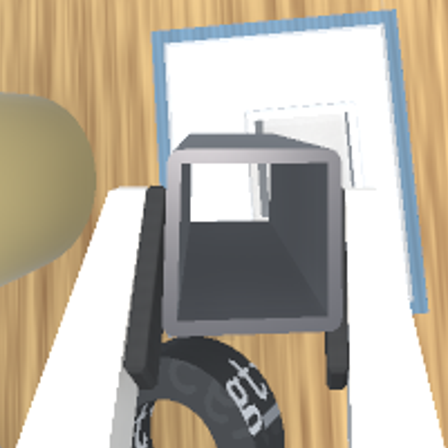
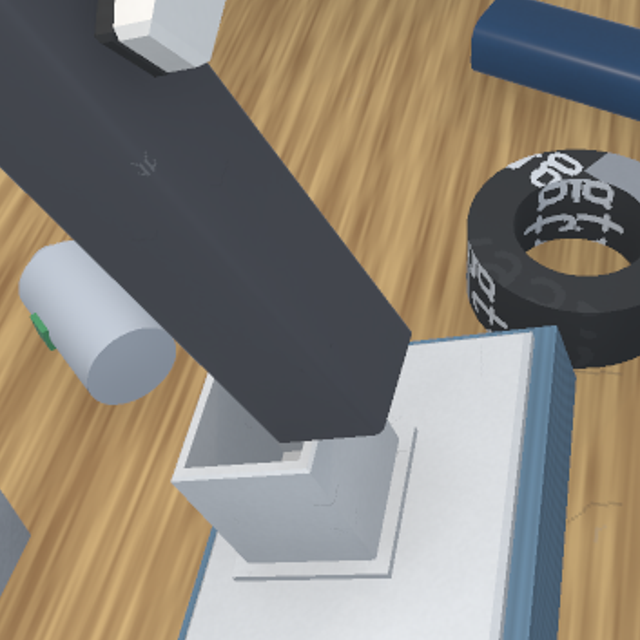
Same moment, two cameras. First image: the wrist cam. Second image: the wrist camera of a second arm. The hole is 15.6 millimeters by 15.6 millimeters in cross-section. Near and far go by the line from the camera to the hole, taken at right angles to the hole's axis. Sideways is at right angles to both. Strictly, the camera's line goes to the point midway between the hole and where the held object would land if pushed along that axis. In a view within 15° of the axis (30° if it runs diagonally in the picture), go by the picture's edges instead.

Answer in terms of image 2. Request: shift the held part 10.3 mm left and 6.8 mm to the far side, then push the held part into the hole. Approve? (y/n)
No. Swing the held part's tail end 6° right and 5° to the near side, pivoting on its tip. Turn it 5° counterclockwise, as seen from its tail end. Then make that move, and push it straight in.
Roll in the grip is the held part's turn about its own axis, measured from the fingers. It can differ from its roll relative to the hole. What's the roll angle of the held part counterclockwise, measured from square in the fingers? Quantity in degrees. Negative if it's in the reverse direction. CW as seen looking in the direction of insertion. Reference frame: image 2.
0
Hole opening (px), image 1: (305,164)
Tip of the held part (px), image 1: (230,180)
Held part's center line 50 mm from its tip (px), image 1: (245,217)
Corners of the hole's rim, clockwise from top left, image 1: (254,120), (347,111), (357,209), (261,217)
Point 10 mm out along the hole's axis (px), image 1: (304,169)
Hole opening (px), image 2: (256,410)
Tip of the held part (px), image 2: (344,385)
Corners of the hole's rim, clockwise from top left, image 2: (218,366), (326,354), (299,460), (183,468)
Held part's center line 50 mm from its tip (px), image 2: (48,48)
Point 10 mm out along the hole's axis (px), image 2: (217,360)
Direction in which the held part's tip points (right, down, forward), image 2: [0.47, 0.59, 0.66]
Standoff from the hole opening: 1.6 mm
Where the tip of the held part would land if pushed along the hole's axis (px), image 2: (349,393)
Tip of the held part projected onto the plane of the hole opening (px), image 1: (231,179)
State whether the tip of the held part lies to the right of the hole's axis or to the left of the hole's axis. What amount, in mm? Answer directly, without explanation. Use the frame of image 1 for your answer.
Left, 12.0 mm
